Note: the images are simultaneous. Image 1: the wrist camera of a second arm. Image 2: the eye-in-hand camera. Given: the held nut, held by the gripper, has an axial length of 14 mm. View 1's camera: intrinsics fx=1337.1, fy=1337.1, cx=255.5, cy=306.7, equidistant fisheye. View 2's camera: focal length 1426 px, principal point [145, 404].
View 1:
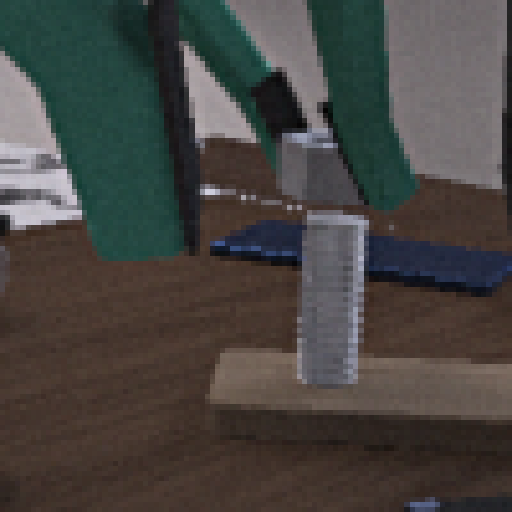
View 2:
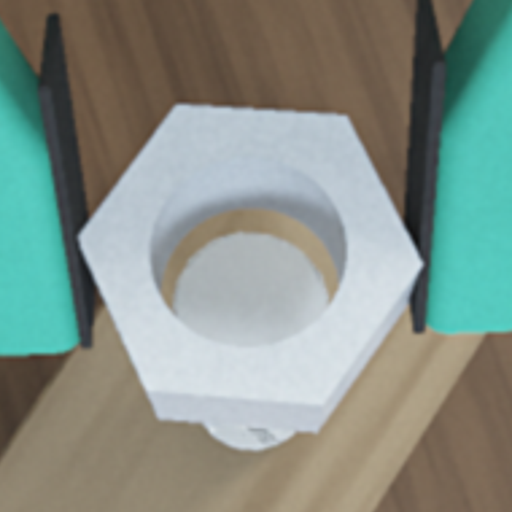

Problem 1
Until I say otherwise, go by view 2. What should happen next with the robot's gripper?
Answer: It's lined up and straight, so slide it straight on.
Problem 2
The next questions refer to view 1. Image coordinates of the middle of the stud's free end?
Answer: [335, 219]
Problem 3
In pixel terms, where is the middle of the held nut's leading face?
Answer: [337, 194]
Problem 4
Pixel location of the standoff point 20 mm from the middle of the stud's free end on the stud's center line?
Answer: [339, 139]
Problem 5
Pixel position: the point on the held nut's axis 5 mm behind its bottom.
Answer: [339, 174]
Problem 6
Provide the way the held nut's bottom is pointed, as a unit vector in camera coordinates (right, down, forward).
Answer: [-0.04, 0.96, 0.28]
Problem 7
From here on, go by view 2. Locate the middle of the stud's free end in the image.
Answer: [249, 305]
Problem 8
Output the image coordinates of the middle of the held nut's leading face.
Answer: [249, 293]
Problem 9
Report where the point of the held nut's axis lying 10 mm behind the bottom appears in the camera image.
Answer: [248, 263]
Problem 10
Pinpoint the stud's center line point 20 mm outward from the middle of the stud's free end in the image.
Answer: [247, 245]
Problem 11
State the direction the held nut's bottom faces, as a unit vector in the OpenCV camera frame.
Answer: [0.08, 0.19, 0.98]
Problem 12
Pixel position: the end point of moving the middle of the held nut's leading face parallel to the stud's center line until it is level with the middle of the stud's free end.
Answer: [250, 309]
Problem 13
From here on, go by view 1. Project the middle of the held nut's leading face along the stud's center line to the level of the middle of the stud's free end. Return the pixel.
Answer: [336, 218]
